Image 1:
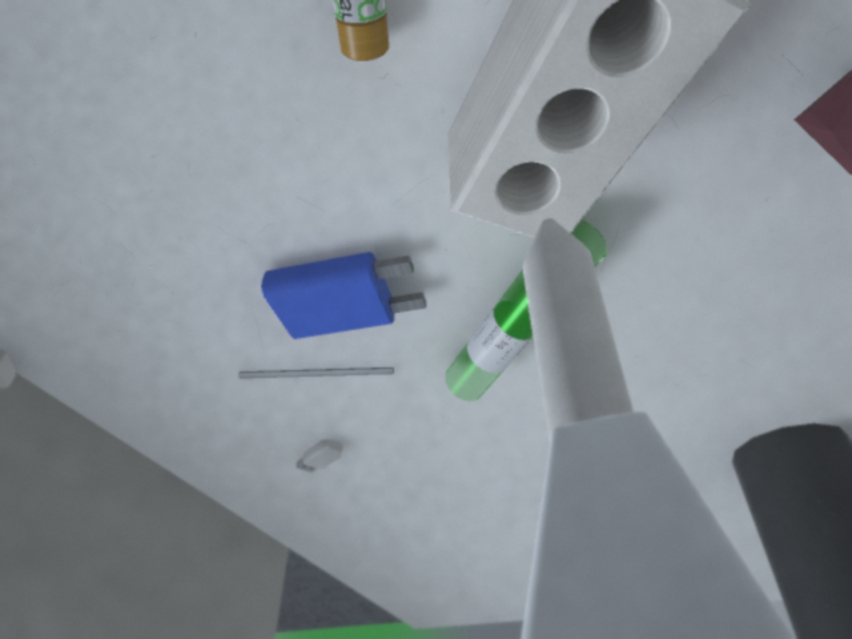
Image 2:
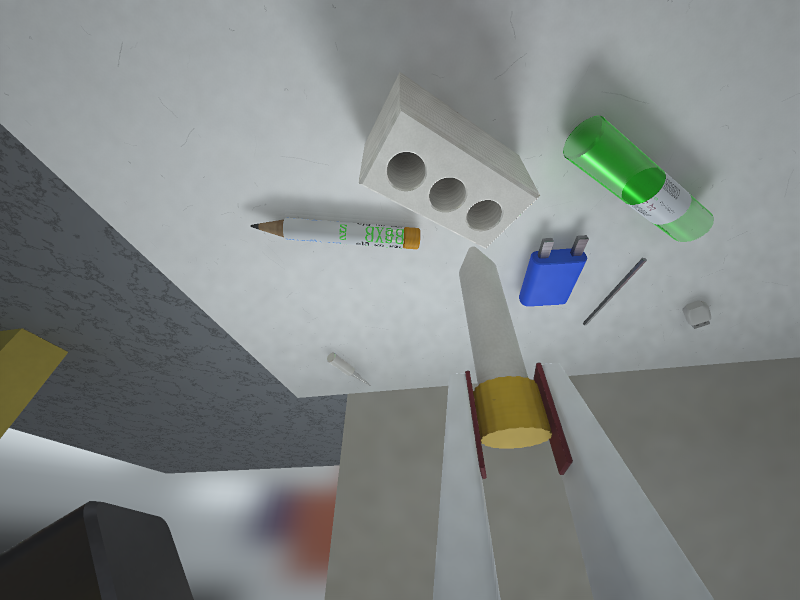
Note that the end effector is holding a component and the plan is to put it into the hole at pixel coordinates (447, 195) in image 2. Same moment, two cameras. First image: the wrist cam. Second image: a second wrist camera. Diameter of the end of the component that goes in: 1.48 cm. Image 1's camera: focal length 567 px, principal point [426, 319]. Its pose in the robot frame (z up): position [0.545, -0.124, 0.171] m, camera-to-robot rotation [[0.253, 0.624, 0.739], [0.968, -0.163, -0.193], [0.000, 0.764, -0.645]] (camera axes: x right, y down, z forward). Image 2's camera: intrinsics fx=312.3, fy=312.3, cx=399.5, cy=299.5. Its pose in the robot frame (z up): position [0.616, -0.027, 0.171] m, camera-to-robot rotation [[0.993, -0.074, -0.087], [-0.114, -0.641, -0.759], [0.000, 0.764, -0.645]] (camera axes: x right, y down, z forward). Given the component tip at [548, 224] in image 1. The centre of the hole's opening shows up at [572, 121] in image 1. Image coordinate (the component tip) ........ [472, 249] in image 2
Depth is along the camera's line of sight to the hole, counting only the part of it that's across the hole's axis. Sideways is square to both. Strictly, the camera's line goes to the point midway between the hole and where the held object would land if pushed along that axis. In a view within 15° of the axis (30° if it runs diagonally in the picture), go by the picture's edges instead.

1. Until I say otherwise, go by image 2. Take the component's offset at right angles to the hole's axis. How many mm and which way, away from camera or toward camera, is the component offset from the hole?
12 mm away from the camera.
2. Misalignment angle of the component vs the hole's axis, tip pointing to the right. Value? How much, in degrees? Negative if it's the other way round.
0.0
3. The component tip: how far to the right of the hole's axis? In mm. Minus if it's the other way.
6
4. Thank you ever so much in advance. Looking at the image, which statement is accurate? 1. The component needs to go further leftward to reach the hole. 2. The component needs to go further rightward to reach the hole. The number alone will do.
1
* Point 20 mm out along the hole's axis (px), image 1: [586, 169]
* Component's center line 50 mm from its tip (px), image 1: [588, 411]
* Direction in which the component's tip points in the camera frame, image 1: [0.00, -0.76, 0.65]
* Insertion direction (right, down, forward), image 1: [0.00, -0.76, 0.65]
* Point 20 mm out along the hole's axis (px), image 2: [452, 221]
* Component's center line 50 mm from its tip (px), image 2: [495, 352]
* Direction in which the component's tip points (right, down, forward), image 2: [0.00, -0.76, 0.65]
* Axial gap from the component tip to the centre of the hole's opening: 27 mm
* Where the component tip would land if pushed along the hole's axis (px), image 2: [464, 212]
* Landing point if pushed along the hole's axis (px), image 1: [534, 157]
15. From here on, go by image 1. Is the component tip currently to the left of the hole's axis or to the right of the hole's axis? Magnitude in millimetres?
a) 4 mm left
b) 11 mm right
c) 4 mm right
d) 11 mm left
d
